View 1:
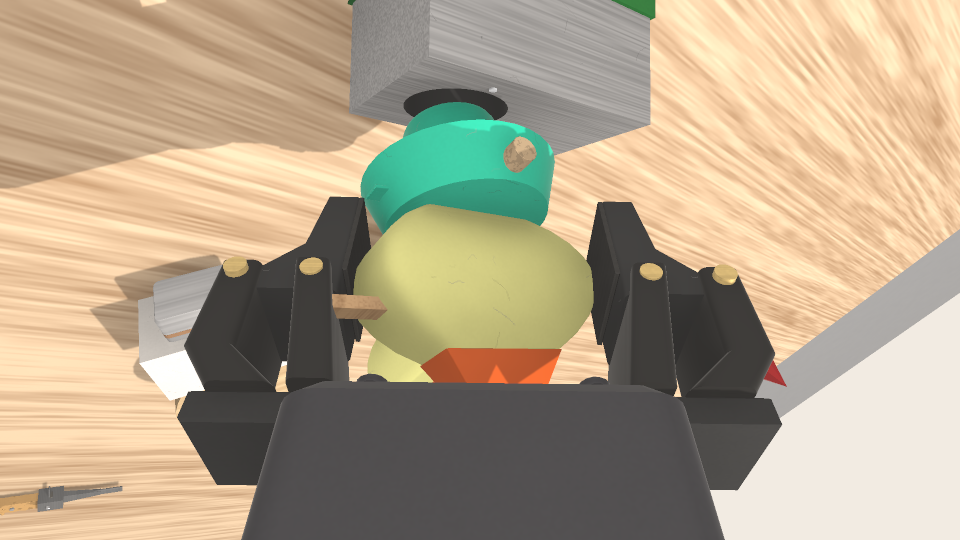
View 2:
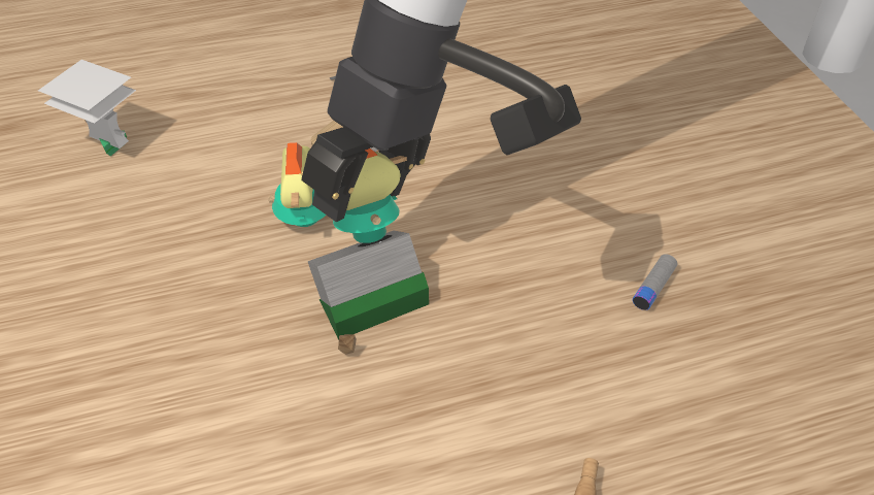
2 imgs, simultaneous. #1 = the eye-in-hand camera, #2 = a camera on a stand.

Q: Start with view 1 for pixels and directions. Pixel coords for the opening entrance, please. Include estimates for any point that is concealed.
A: [455, 108]

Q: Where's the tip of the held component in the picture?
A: [449, 132]

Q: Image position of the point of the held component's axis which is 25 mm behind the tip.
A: [465, 213]

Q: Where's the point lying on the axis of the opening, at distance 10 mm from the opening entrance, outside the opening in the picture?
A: [455, 146]

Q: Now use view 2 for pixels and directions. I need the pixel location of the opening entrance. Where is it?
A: [374, 240]

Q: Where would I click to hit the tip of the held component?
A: [370, 234]

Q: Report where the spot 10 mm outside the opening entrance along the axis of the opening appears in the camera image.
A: [370, 228]

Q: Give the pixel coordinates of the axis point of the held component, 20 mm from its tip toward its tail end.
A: [365, 211]

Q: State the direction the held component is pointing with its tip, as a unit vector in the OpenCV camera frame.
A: [0.13, 0.85, 0.50]

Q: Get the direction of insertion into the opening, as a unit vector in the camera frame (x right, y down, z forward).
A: [0.30, 0.94, 0.17]

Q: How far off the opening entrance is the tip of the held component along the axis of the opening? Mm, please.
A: 4.9 mm

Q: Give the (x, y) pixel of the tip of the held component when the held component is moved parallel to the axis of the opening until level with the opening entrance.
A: [372, 241]

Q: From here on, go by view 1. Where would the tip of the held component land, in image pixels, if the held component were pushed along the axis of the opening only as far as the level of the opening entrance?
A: [449, 114]

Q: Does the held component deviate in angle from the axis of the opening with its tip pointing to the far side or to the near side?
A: far side

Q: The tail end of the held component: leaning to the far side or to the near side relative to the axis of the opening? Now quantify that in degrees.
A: 20° to the near side

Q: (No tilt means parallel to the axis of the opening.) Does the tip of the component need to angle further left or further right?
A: Further right

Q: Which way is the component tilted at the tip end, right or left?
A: Left

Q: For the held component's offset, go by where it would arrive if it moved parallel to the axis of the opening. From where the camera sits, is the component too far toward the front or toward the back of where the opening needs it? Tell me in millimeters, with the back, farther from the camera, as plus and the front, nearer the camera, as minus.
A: +4.5 mm

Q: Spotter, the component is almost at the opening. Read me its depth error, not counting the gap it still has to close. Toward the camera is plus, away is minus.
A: -4.5 mm
